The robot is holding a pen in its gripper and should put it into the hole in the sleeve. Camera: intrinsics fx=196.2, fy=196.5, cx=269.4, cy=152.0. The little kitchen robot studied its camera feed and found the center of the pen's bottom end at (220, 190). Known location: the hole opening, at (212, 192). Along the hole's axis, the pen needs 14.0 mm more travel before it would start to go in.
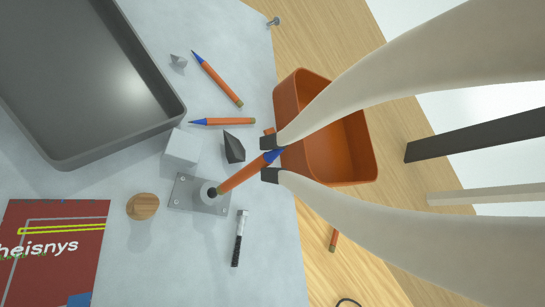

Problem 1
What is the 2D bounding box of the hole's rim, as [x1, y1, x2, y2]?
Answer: [207, 187, 217, 198]
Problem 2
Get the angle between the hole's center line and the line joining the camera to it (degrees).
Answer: 22
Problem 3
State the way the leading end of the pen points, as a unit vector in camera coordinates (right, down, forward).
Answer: [-0.62, 0.44, 0.65]
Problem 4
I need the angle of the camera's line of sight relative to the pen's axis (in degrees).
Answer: 32
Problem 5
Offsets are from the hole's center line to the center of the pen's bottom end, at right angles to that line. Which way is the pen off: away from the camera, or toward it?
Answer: away
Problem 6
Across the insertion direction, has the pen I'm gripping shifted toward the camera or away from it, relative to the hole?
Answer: It has shifted away from the camera.
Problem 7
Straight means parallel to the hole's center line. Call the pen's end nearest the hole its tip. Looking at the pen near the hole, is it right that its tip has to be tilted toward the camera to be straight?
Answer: No
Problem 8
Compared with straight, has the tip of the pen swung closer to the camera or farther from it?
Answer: closer
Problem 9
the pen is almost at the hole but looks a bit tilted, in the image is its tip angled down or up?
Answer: its tip is angled down.
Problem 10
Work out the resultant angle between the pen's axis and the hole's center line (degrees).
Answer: 12
